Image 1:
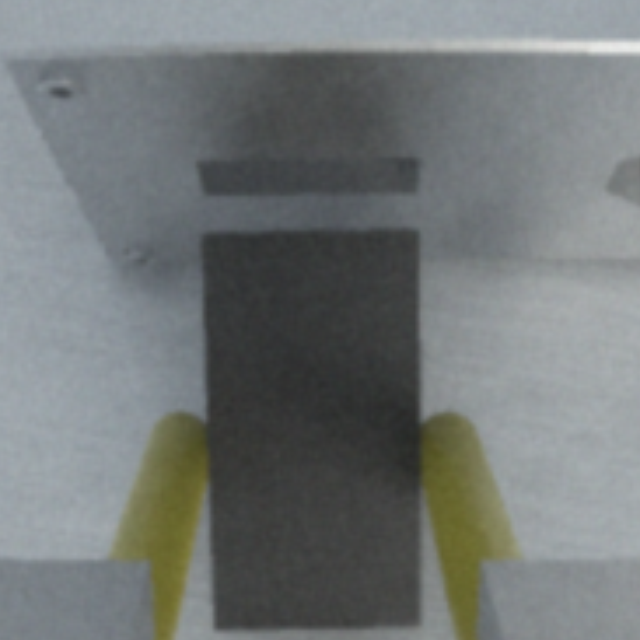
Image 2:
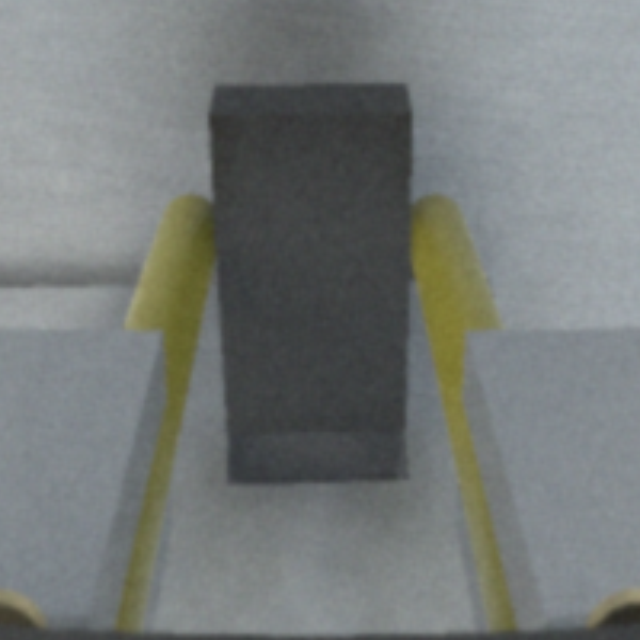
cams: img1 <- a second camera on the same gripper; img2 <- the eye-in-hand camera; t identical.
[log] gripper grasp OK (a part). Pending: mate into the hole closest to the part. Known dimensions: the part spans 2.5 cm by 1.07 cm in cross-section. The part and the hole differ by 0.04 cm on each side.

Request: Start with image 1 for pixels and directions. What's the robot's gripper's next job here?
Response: Tilt the part's back end 21° nearer to the camera, pivoting on its leading end. Shift the part 0.003 m nearer to the camera. Then guide it straight in.

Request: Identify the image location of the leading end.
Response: [310, 230]

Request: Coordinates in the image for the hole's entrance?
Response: [309, 177]

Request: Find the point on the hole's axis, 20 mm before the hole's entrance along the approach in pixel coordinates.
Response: [309, 341]

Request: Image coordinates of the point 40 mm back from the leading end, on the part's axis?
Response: [316, 558]

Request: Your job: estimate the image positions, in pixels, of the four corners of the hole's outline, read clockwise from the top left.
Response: [194, 160], [421, 157], [417, 194], [204, 196]

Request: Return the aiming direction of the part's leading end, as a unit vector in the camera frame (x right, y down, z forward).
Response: [-0.02, -0.99, -0.14]

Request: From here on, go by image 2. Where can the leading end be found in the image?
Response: [316, 410]

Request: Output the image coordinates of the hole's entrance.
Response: [317, 449]

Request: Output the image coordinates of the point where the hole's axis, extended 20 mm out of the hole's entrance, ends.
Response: [317, 369]

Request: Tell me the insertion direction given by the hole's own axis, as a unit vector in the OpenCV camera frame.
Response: [0.00, 0.71, 0.71]

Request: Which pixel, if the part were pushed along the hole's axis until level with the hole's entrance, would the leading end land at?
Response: [316, 431]

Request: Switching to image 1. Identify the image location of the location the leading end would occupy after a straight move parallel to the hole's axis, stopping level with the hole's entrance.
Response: [310, 186]
